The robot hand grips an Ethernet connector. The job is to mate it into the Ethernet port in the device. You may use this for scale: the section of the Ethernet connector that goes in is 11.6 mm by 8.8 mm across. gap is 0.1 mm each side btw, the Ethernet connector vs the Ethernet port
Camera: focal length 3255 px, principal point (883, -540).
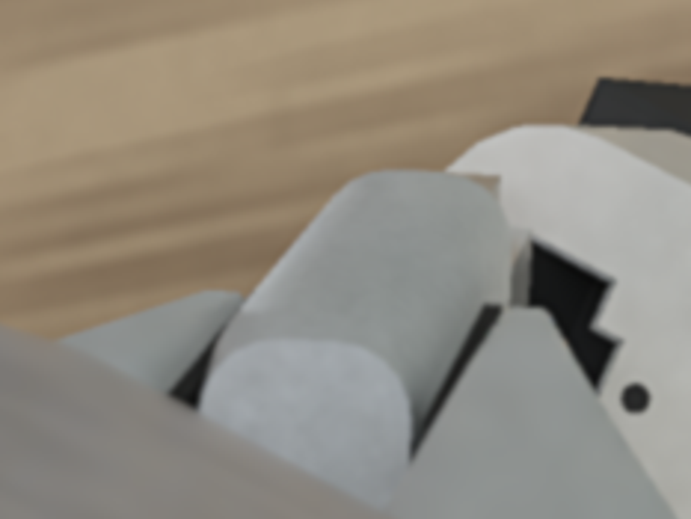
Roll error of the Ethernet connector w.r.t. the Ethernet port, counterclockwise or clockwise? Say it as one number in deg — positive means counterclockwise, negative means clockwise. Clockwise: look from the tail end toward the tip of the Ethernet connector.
20

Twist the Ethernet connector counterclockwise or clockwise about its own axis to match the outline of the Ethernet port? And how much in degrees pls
20° clockwise

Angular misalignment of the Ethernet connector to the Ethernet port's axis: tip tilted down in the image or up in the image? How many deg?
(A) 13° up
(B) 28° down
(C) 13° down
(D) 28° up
A

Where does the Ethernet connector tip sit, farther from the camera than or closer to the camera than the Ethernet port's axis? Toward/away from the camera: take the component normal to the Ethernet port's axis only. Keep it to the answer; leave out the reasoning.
farther

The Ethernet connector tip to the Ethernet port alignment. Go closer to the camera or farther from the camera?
closer

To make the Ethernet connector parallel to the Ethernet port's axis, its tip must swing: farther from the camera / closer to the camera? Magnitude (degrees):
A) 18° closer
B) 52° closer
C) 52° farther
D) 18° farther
A
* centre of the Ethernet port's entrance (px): (533, 341)
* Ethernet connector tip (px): (445, 261)
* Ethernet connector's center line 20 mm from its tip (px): (399, 336)
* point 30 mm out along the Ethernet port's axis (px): (323, 361)
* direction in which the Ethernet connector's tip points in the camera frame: [0.00, 0.03, 1.00]
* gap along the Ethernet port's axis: 11.8 mm
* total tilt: 22°
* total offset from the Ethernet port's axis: 5.5 mm
